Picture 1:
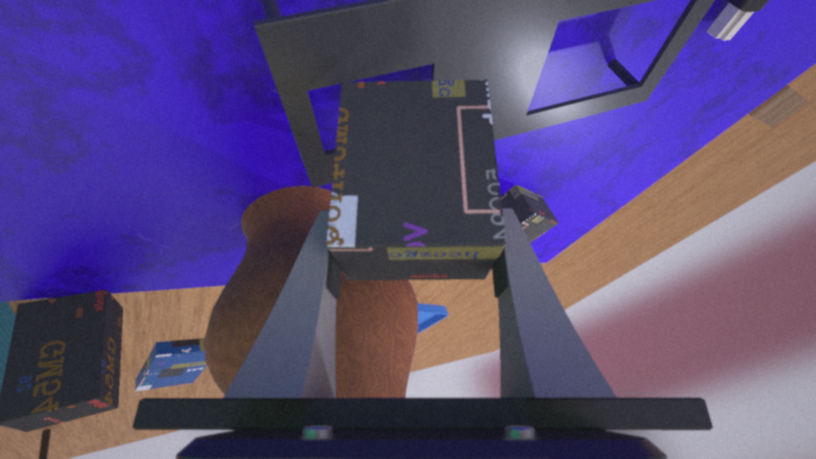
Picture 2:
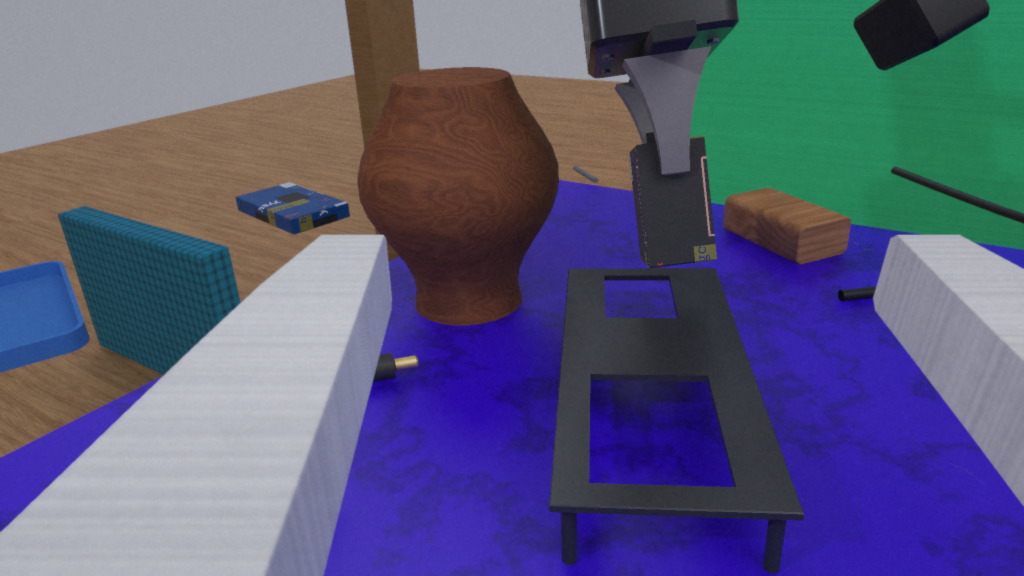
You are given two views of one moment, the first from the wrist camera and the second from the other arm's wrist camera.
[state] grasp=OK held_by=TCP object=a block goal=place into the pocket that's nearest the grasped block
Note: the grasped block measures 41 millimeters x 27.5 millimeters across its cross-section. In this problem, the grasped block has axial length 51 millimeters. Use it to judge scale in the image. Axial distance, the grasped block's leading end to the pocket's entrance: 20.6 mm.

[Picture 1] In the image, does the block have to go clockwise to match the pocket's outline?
Yes.

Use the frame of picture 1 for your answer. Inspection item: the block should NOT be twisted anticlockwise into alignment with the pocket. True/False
True

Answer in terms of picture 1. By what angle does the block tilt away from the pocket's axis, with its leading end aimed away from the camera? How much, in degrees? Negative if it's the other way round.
-1

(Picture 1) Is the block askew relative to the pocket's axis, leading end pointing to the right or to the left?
Right

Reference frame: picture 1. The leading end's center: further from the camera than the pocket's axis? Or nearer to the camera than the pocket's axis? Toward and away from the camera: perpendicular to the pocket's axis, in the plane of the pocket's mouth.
Nearer

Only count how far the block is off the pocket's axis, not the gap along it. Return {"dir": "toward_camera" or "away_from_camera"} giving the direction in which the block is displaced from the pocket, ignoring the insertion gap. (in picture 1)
{"dir": "toward_camera"}
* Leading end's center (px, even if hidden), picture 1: (414, 112)
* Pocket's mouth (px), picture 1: (376, 112)
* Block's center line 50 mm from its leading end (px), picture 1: (416, 263)
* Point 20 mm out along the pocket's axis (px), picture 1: (392, 150)
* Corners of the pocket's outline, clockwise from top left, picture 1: (307, 90), (434, 63), (430, 129), (325, 155)
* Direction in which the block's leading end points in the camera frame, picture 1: [0.00, -0.91, 0.41]
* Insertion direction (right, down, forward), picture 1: [-0.32, -0.81, 0.48]
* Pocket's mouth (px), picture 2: (639, 295)
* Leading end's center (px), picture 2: (676, 260)
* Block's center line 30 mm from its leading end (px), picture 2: (669, 192)
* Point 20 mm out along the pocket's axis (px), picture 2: (640, 255)
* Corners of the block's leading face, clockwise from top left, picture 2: (642, 260), (699, 253), (715, 260), (650, 268)
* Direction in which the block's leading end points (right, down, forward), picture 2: [0.13, 0.99, 0.10]
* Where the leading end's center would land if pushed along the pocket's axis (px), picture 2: (674, 302)
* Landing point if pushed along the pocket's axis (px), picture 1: (394, 72)
